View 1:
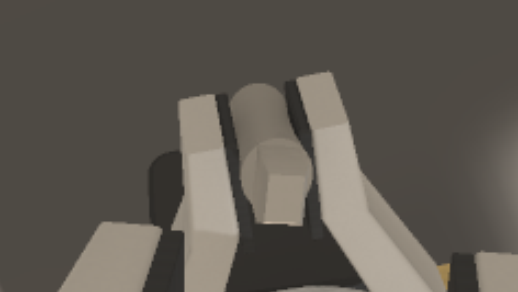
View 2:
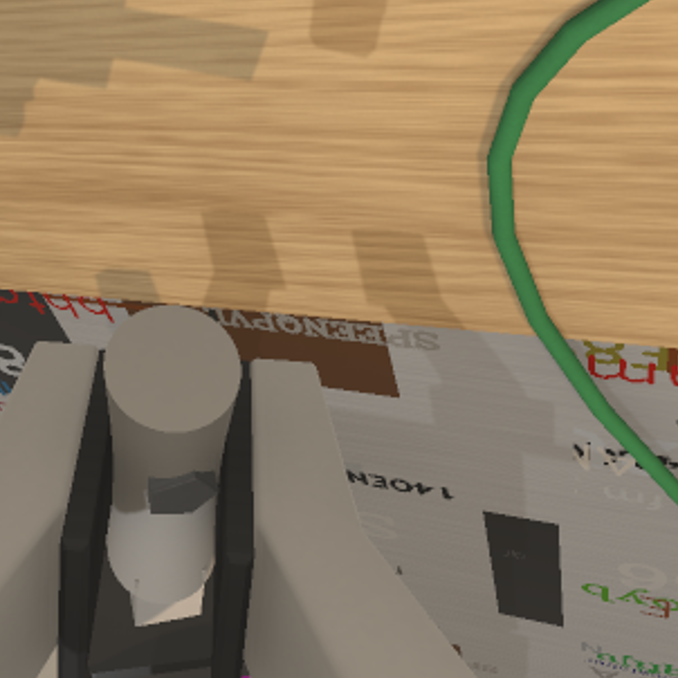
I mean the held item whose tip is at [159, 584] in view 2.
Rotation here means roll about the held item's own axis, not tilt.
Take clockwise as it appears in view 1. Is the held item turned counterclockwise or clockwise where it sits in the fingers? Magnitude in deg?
clockwise, 15°
